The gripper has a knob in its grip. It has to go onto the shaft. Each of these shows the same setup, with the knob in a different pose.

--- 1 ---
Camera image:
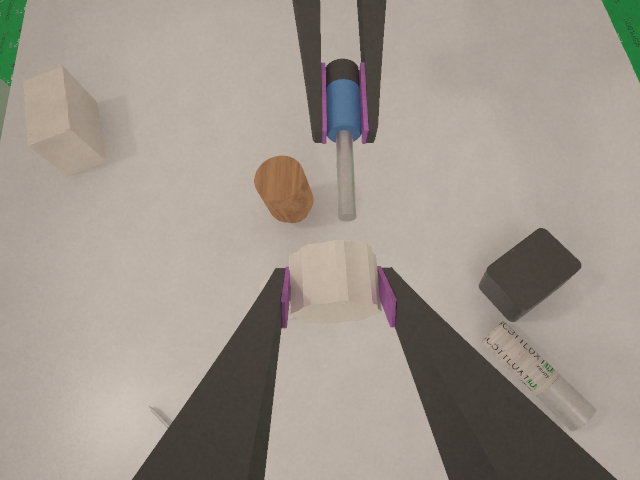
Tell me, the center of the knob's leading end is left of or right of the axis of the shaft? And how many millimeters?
Left, 5.1 mm
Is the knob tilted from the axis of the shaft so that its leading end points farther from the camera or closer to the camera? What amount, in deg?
0 degrees
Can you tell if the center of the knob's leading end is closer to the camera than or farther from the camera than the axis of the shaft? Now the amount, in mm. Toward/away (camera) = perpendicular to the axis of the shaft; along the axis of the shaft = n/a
Farther, 4.1 mm
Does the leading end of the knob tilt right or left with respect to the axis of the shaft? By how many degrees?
Left, 2 degrees
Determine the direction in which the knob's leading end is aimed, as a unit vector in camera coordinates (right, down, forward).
[-0.06, -0.92, 0.38]

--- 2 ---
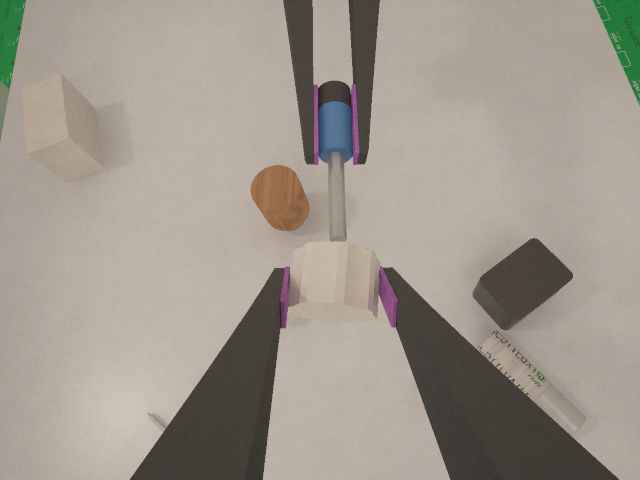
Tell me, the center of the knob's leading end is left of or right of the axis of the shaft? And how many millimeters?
Left, 0.6 mm
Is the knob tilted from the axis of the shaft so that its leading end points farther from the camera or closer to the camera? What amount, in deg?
0 degrees
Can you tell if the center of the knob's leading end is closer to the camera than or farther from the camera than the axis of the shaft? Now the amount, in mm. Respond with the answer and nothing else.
Closer, 1.7 mm
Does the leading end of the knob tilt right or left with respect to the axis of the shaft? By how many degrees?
Right, 6 degrees
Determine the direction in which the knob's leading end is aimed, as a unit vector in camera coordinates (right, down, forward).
[0.10, -0.93, 0.36]

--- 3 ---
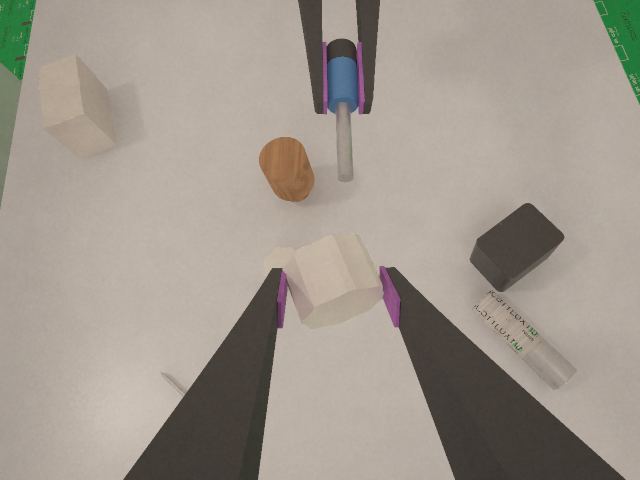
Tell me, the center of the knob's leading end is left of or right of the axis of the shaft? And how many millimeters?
Left, 8.2 mm
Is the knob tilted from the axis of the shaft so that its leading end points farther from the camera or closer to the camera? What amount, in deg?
Farther, 5 degrees
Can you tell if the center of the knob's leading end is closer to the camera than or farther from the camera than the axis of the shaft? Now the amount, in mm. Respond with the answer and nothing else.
Closer, 8.1 mm
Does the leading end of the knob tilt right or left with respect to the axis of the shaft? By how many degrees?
Left, 20 degrees
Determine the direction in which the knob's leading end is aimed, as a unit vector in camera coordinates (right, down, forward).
[-0.34, -0.83, 0.43]

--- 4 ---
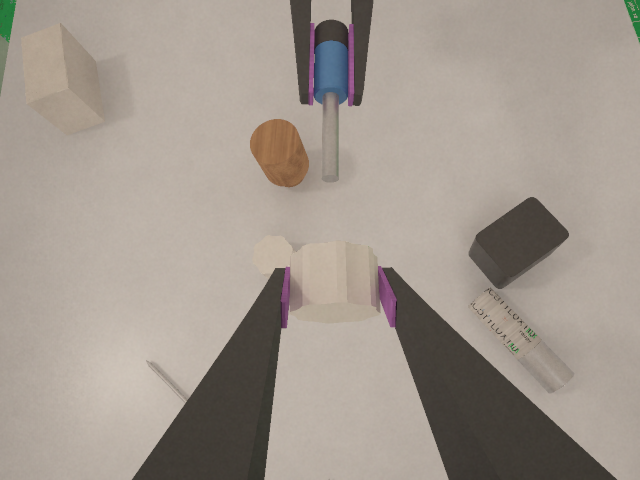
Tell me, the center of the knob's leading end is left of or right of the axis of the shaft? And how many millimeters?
Right, 1.2 mm
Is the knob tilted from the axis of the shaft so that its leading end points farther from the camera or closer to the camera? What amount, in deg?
Farther, 3 degrees
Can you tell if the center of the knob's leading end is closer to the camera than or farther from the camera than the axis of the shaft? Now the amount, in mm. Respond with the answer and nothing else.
Farther, 3.7 mm
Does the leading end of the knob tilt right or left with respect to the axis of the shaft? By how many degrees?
Left, 2 degrees
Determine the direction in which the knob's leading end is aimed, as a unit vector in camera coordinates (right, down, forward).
[-0.01, -0.93, 0.37]

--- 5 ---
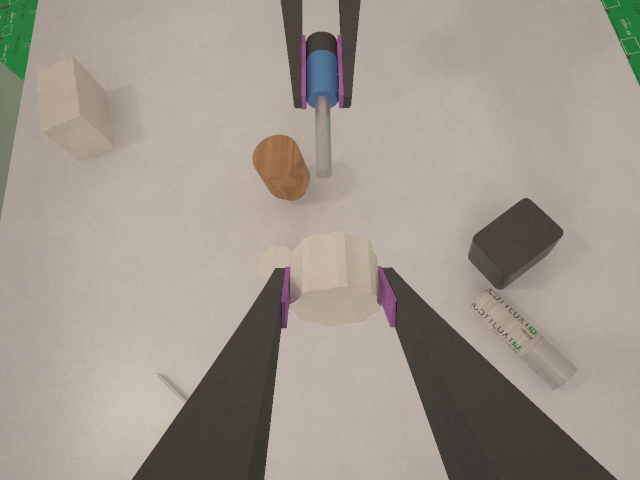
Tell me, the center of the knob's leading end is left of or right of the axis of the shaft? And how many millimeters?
Right, 2.7 mm
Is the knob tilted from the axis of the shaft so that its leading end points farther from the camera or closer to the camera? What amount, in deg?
Farther, 11 degrees
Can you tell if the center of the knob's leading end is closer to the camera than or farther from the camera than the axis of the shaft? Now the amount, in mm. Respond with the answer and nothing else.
Closer, 2.8 mm
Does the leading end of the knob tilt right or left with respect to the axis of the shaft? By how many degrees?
Left, 1 degree
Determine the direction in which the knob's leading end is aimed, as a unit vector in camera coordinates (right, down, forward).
[-0.02, -0.84, 0.54]

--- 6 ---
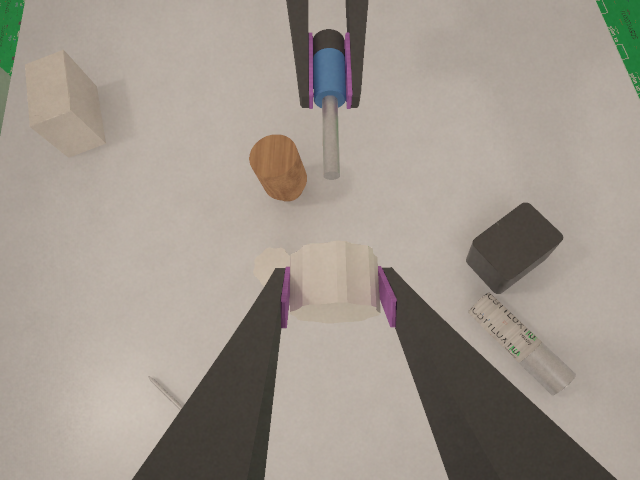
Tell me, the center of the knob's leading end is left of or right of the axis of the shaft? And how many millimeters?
0.0 mm
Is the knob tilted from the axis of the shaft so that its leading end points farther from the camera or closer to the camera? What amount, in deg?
0 degrees
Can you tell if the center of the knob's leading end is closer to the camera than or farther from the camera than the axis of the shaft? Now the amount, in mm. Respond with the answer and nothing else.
0.0 mm
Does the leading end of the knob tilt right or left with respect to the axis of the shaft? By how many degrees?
0 degrees
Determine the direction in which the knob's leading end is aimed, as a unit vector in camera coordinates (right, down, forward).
[-0.01, -0.93, 0.37]

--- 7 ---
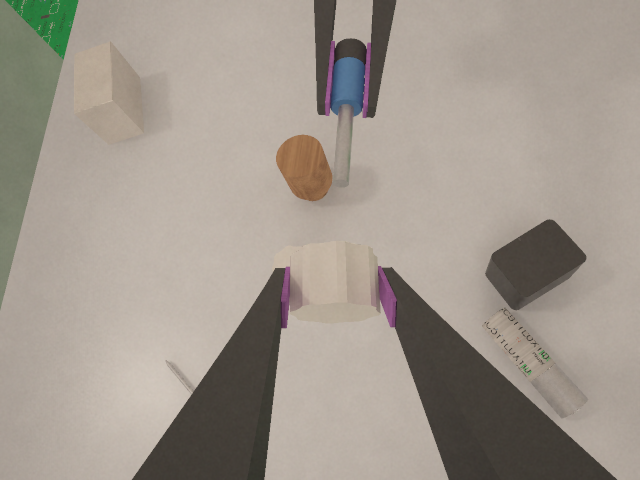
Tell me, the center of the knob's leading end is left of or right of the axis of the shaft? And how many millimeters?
Left, 0.5 mm
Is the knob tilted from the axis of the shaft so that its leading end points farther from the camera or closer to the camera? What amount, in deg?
Farther, 1 degree
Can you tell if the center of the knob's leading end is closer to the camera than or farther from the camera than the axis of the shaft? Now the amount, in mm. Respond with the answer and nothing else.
Closer, 4.1 mm
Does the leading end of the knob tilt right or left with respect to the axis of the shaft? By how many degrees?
Left, 5 degrees
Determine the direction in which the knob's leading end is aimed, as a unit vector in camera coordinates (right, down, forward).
[-0.01, -0.93, 0.37]

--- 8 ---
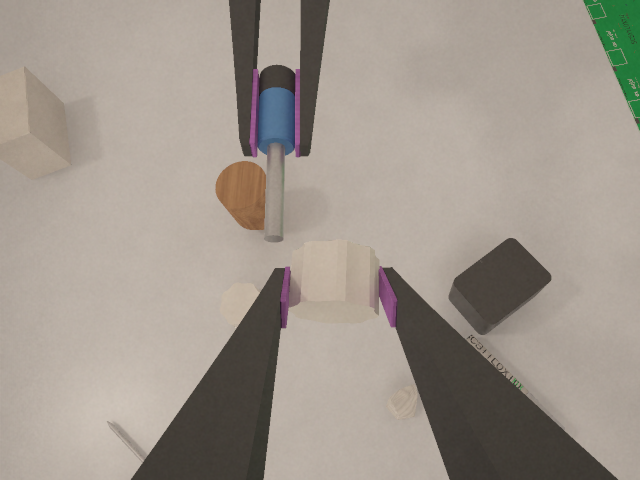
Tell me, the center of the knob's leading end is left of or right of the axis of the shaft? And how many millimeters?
Right, 19.0 mm
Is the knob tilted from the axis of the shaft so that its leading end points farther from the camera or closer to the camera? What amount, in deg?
Farther, 1 degree
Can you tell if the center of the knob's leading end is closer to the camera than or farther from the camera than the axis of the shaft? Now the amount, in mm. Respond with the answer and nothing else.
Farther, 12.1 mm
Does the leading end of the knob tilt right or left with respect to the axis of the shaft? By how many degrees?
Right, 4 degrees
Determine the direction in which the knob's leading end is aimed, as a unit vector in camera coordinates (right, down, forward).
[0.06, -0.92, 0.40]
